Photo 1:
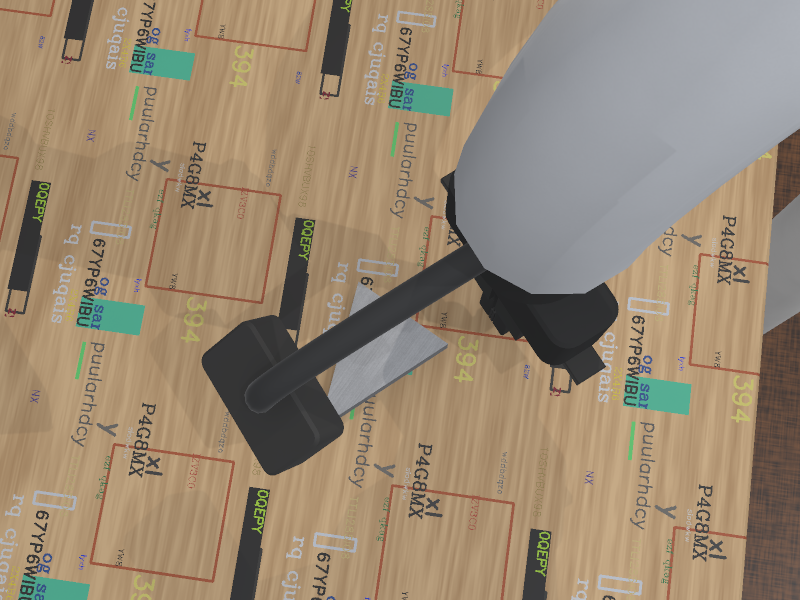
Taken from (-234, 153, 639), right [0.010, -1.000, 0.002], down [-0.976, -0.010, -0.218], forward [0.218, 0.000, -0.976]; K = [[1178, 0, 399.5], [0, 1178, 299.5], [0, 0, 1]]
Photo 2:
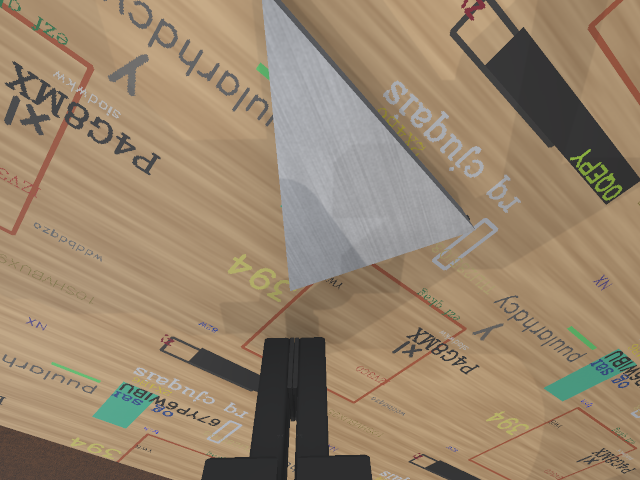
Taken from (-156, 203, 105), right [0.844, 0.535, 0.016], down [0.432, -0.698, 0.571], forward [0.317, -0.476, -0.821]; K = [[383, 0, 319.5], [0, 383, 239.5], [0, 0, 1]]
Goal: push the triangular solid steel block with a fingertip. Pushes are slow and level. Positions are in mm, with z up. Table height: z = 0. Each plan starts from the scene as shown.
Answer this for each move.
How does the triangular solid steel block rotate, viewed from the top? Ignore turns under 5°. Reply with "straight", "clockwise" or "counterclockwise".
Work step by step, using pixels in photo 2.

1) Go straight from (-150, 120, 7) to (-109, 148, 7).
Center of mass: (347, 183)
Path: (194, 253) to (348, 249)
Looking along the push, its line passes 22 mm right of the center of mass.
Pushing on the right turns it counterclockwise.
Answer: counterclockwise

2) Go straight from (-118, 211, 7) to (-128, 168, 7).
Center of mass: (347, 183)
Path: (475, 43) to (333, 168)
Looking along the push, its line passes 7 mm right of the center of mass.
Pushing on the right turns it counterclockwise.
Answer: counterclockwise
